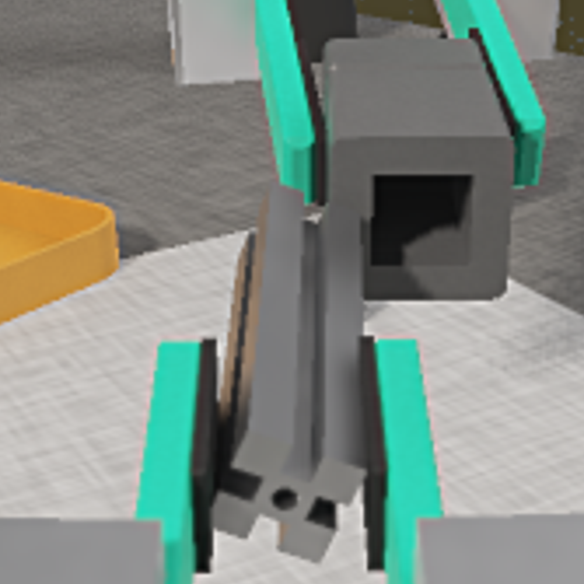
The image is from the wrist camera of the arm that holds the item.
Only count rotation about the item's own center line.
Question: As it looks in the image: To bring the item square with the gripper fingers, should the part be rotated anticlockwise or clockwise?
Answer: anticlockwise
